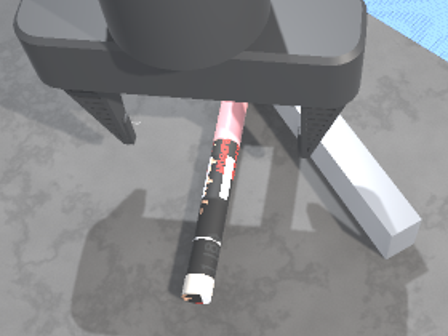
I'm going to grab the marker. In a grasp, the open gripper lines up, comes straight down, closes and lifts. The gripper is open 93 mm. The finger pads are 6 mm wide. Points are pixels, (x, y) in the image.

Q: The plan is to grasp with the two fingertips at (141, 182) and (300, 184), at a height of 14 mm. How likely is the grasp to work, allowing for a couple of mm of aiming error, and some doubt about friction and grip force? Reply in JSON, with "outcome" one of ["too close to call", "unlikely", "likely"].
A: {"outcome": "unlikely"}
